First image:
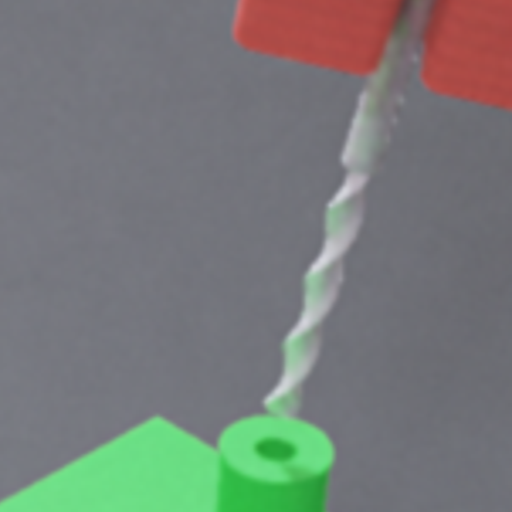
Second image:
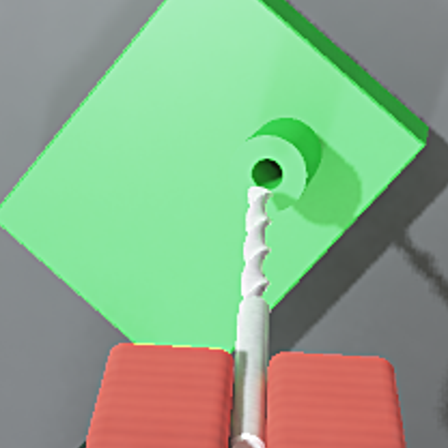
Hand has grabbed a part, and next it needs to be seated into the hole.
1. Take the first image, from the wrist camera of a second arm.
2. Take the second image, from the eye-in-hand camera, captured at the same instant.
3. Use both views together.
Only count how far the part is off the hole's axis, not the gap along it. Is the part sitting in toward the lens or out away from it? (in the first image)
in
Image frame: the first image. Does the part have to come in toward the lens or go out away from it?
out
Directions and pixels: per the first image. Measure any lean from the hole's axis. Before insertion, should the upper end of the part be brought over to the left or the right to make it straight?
left
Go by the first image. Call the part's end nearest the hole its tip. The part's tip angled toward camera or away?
away
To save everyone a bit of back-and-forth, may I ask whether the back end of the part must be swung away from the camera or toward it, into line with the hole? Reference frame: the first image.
Away
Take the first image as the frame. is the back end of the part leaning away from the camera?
no
